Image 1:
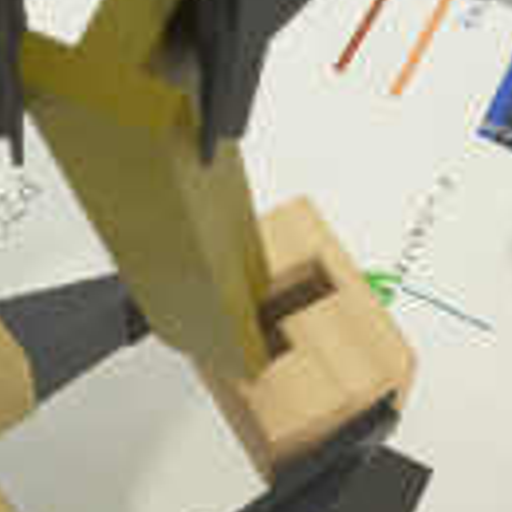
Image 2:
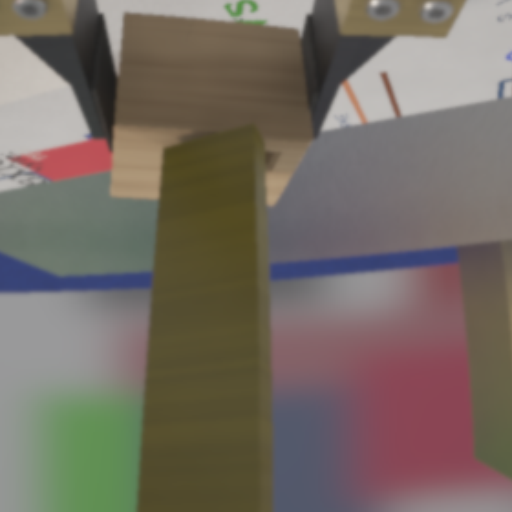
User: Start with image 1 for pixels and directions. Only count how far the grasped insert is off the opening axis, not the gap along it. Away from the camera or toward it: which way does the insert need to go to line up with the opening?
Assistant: away
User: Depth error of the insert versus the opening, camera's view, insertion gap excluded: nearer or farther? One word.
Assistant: nearer
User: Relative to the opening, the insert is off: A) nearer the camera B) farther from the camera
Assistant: A
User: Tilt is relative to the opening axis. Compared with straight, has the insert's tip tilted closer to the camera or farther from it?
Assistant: Farther from the camera.
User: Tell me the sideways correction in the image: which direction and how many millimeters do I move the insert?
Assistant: Right, 8.1 mm
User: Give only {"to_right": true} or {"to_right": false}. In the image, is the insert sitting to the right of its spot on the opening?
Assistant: {"to_right": false}
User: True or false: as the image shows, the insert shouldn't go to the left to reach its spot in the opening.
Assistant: True
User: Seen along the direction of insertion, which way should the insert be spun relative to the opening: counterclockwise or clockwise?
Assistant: It should be spun clockwise.
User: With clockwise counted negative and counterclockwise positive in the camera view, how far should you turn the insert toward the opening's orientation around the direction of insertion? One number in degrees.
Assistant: -33°
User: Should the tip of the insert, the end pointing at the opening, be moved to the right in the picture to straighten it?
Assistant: No
